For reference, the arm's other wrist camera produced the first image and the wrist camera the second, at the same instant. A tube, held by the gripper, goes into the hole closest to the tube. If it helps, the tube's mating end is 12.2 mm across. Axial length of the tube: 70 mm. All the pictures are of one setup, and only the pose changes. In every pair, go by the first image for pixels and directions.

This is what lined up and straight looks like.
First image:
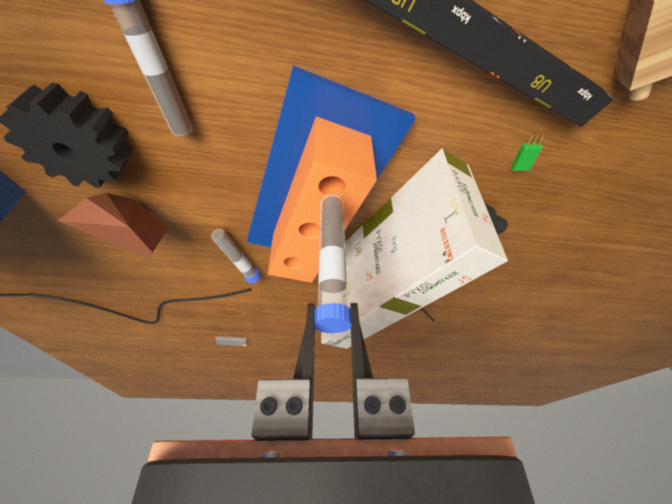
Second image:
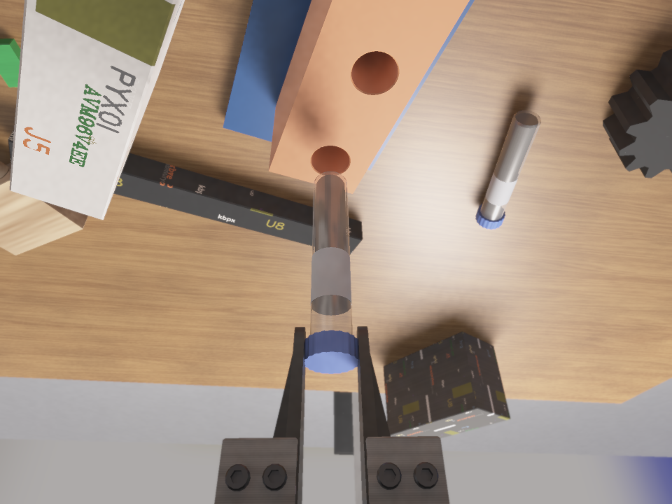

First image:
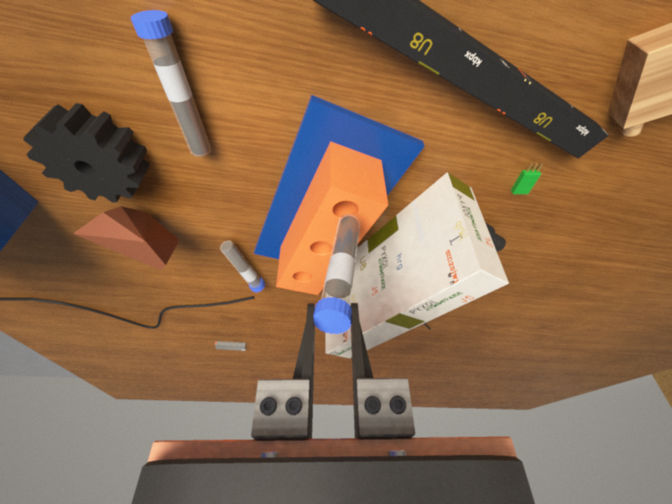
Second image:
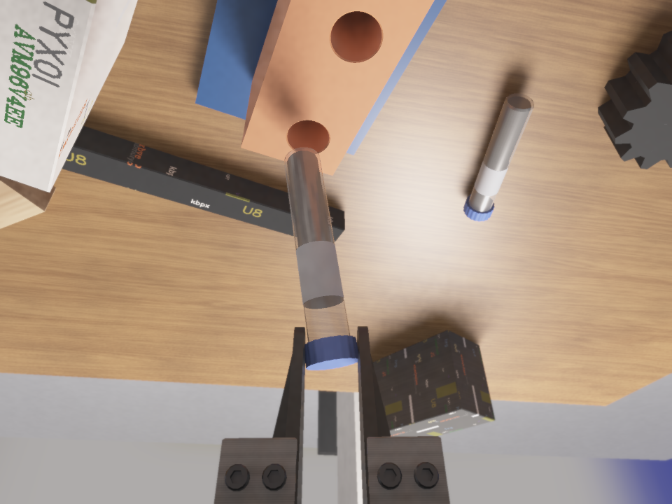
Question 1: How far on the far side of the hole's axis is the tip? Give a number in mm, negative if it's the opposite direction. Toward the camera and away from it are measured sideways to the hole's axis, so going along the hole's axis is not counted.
-0.1

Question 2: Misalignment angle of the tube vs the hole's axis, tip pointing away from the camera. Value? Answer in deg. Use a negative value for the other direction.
14.1
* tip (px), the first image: [349, 222]
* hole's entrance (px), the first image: [345, 210]
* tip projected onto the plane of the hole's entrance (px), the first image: [348, 210]
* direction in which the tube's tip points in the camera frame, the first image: [0.13, -0.63, 0.76]

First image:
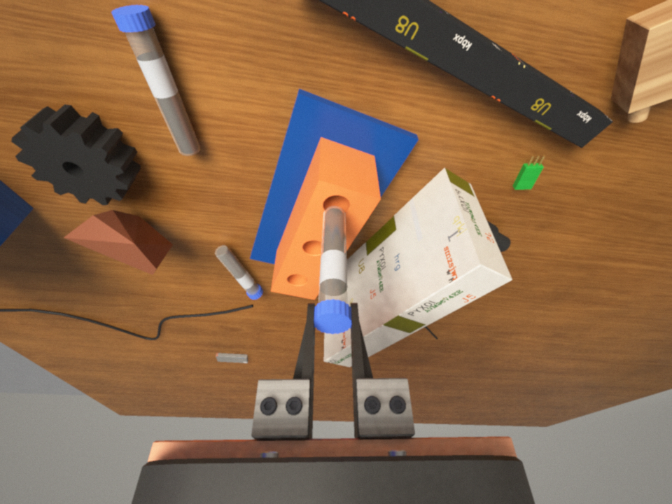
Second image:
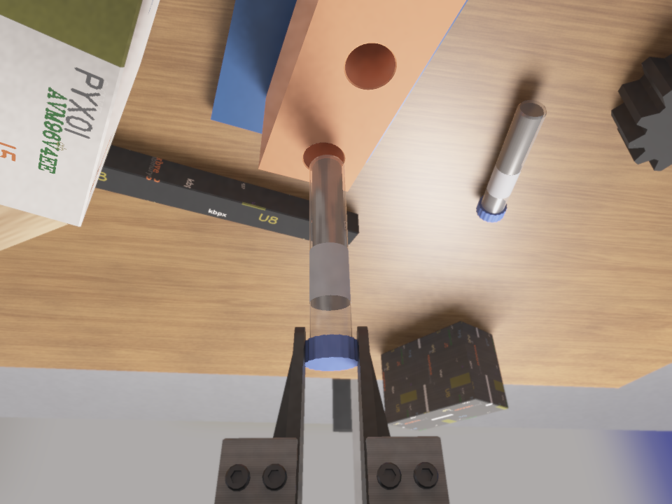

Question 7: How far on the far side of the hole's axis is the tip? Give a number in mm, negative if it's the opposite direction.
1.6

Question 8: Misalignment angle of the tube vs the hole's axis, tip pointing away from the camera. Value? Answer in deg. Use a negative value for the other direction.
5.9
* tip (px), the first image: [334, 214]
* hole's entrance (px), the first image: [336, 205]
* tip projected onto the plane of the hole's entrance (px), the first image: [334, 208]
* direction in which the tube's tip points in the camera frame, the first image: [0.01, -0.71, 0.71]

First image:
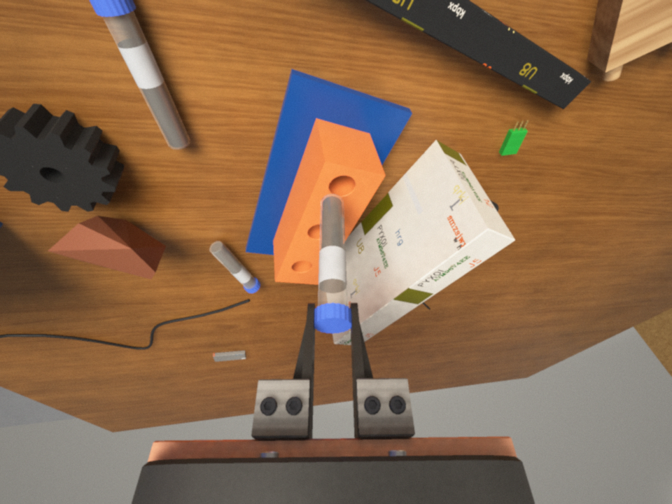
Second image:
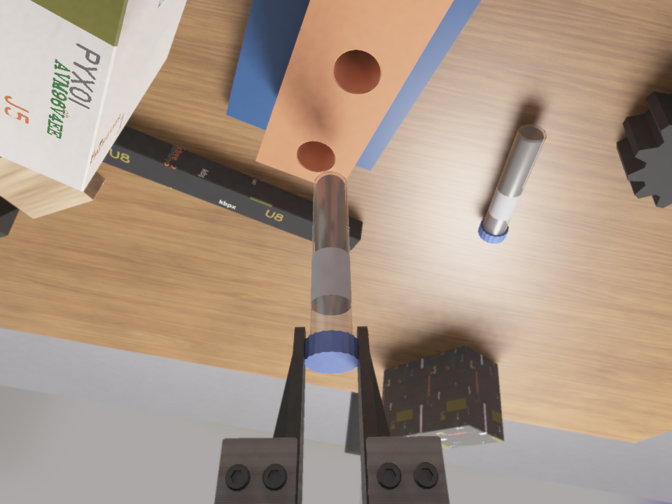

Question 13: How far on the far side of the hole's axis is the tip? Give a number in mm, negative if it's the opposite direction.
-2.0
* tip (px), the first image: [332, 201]
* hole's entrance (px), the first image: [342, 186]
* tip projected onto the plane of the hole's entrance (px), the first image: [329, 186]
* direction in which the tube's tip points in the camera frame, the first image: [-0.01, -0.80, 0.60]

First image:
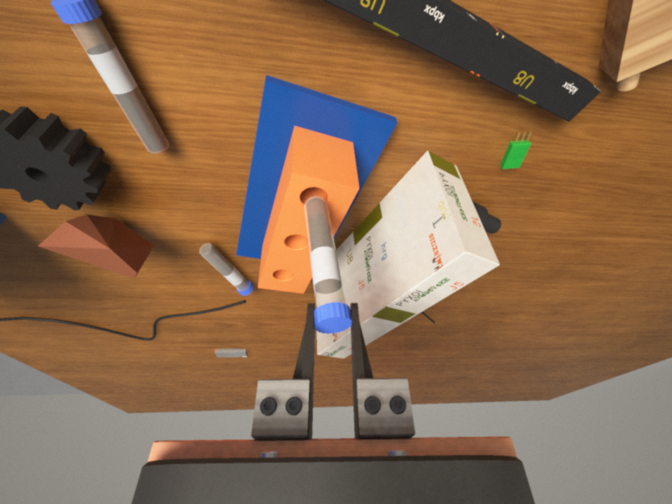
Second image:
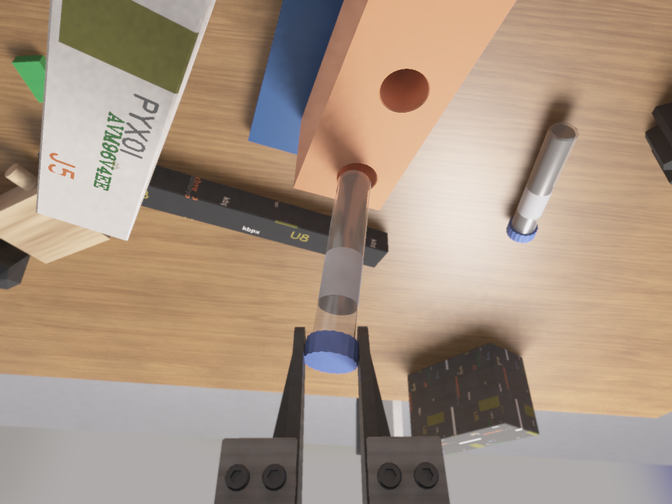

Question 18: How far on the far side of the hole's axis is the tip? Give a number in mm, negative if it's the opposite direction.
1.4

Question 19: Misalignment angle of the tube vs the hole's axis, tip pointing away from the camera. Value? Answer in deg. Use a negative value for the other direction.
0.9
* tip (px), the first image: [315, 203]
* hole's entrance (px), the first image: [313, 198]
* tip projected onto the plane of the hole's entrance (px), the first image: [315, 199]
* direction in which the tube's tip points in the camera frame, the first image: [-0.14, -0.78, 0.60]
